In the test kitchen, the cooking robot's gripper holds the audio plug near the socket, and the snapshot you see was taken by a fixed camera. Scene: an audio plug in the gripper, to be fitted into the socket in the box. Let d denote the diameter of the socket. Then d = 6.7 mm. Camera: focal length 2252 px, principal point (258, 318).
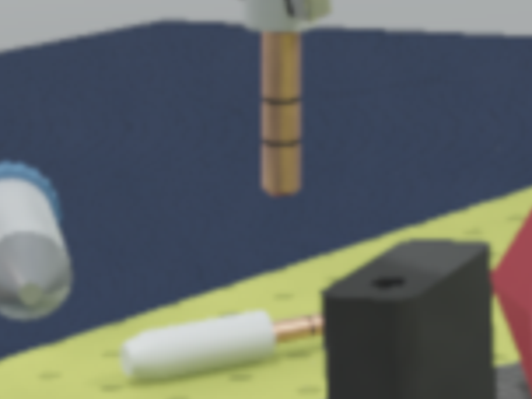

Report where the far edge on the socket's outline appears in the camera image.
(387, 278)

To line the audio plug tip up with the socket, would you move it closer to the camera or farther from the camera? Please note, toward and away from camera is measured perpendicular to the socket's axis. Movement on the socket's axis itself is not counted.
farther

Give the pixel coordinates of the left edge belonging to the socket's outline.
(370, 283)

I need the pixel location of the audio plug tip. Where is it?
(281, 191)

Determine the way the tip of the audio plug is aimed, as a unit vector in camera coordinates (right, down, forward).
[0.01, 0.93, 0.37]

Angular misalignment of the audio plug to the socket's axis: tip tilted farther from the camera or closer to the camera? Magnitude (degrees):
farther, 7.1°

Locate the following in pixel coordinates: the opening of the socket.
(388, 282)

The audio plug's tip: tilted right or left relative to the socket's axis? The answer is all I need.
left

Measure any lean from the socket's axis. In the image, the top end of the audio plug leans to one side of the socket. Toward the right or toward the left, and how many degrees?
Toward the right, 3.4°

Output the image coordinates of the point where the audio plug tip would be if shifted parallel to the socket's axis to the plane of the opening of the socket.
(289, 311)

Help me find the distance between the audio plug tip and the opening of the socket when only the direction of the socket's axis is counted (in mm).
21.5 mm

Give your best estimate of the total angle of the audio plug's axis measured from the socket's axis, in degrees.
7.8°
